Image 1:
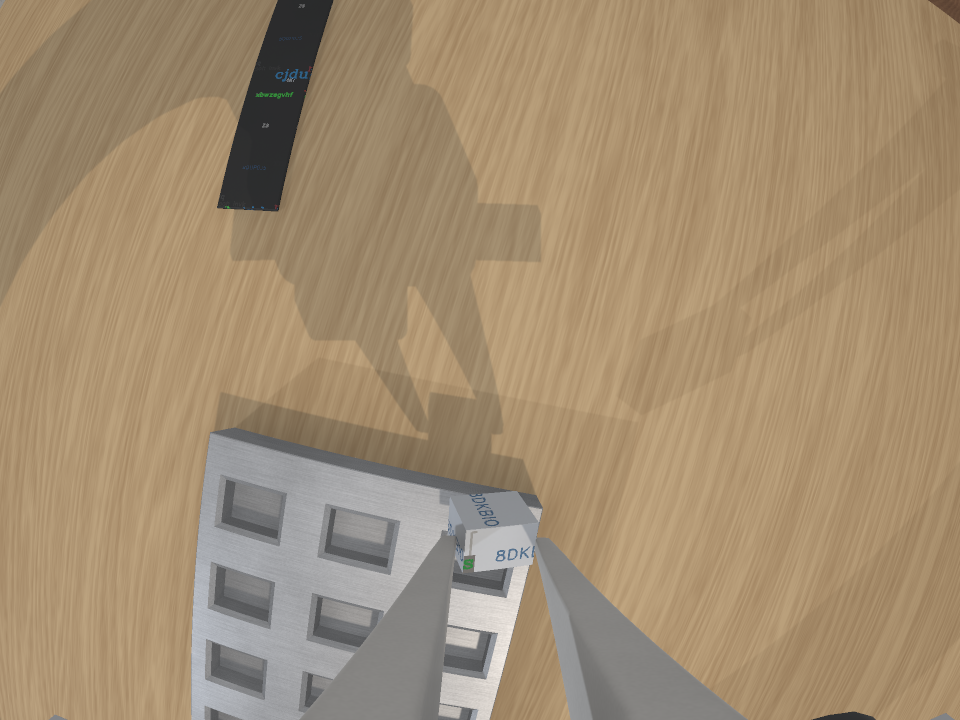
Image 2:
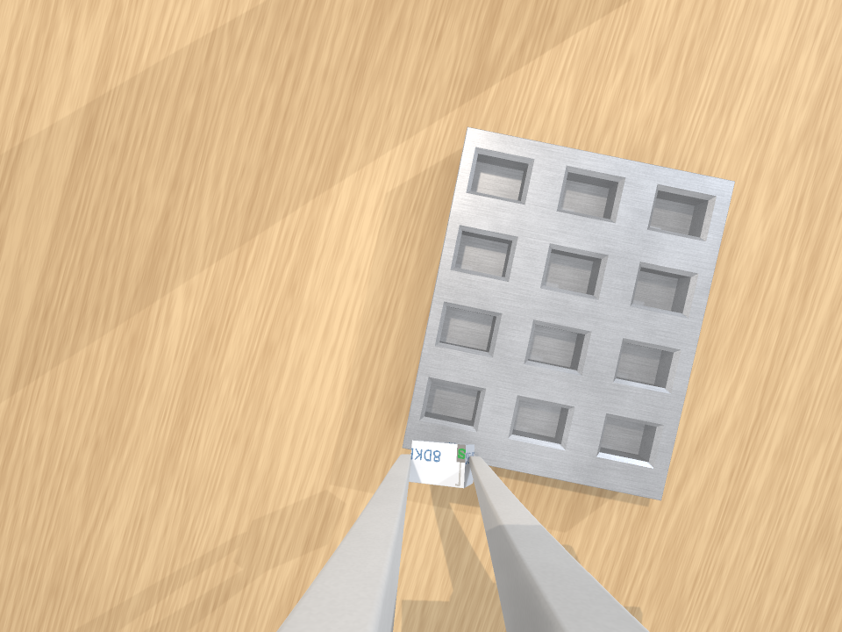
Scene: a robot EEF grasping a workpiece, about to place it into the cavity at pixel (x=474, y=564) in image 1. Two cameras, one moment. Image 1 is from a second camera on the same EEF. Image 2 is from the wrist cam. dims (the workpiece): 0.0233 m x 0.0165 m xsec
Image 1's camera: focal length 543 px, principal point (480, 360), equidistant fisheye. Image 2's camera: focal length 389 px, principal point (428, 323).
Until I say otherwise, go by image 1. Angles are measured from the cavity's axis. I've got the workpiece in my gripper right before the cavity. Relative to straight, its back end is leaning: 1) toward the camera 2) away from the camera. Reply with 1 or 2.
2

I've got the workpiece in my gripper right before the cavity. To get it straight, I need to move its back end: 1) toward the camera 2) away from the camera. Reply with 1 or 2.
1

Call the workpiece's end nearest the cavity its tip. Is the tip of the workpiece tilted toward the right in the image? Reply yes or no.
no

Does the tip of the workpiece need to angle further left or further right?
Further right

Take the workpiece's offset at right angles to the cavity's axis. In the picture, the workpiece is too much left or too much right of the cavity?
Too much right

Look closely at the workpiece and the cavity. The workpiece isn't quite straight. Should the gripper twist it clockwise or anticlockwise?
clockwise

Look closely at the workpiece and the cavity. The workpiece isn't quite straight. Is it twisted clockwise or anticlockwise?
anticlockwise

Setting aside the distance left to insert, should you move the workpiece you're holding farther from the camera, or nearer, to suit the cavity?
Farther

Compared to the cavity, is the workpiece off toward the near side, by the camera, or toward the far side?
Toward the near side, 23 mm.

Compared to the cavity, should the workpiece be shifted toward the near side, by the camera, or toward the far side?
Toward the far side, 23 mm.
